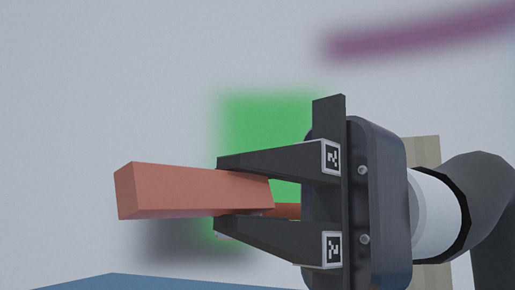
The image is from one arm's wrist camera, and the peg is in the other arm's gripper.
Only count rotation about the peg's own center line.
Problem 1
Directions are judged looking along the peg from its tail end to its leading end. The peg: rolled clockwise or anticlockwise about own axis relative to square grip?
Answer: Clockwise
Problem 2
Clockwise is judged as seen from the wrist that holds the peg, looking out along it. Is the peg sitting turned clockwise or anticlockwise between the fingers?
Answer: Clockwise
